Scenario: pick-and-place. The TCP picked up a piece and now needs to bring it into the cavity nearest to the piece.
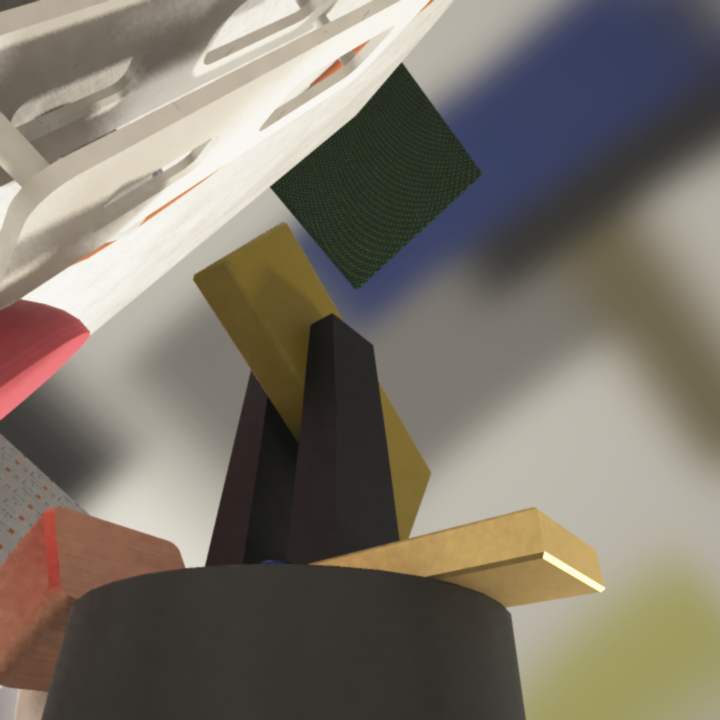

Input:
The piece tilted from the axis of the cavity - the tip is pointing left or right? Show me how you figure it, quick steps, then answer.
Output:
Tip at (241, 246)
50 mm back along its center line: (363, 446)
If it were straight, that would be at (397, 425)
The difference has a component of 39.8 px left
At about 4.55 px/mm, that's 39.8 / 4.55 = 8.7 mm
Its rear end leans asin(8.7 / 50) = 10° that way, so its tip points right
Final answer: right
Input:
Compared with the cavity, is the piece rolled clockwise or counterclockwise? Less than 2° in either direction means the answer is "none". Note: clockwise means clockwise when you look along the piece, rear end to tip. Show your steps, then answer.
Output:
Across its tip, its midline runs from (227, 254) to (256, 237)
Matched to the cavity, that would run from (230, 252) to (252, 240)
So it's rolled about 18° clockwise
Final answer: clockwise
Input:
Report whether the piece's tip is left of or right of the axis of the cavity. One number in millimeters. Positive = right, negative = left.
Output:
4.0
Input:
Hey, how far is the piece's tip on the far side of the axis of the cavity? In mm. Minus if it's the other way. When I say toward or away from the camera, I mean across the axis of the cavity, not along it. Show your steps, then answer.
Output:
Tip at (241, 246), cavity at (158, 182)
Gap along the axis ≈ 20.0 mm
Pushed straight in, it lands at (170, 164)
Its miss has a component of 6.0 px toward the camera
Scale that way ≈ 1.07 px/mm
Offset = 6.0 / 1.07 = 5.6 mm
Final answer: -5.6
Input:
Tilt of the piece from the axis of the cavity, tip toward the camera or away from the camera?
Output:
toward
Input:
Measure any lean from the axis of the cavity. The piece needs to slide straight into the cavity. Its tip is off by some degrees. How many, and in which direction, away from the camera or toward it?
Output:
3 degrees, toward the camera.
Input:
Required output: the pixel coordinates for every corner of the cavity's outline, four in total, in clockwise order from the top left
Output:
(108, 201), (221, 133), (196, 167), (89, 235)
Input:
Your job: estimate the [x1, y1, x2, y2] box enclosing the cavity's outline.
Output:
[89, 133, 221, 235]
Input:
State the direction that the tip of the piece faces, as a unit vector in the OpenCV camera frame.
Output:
[-0.48, -0.83, -0.27]
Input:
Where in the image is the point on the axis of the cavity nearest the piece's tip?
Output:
(227, 260)
